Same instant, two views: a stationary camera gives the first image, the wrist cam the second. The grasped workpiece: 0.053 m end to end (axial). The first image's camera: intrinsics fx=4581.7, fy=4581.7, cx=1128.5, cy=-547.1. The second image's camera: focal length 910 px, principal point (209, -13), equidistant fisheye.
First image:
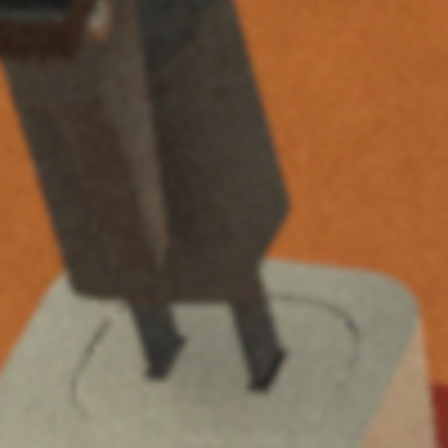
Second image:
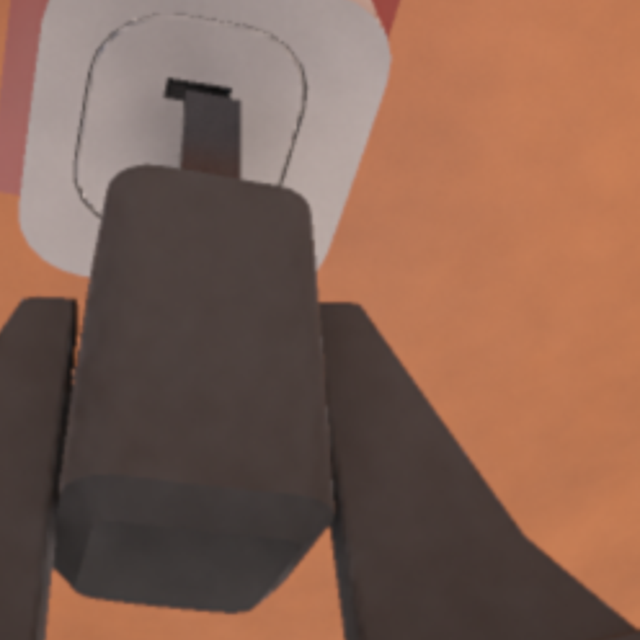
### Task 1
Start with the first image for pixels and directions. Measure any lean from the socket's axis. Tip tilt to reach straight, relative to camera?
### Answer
4.5° away from the camera.

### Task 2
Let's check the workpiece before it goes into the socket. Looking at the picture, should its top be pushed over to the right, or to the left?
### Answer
Right

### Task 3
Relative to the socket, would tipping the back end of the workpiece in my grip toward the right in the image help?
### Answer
Yes

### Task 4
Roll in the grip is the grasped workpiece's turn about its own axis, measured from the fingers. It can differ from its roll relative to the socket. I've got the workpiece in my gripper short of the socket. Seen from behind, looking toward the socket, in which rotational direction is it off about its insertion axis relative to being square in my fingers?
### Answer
Clockwise

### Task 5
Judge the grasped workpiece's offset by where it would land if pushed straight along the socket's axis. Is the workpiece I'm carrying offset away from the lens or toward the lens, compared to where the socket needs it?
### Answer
It's offset toward the lens.

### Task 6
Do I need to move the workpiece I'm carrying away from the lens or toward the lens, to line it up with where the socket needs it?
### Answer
I need to move it away from the lens.
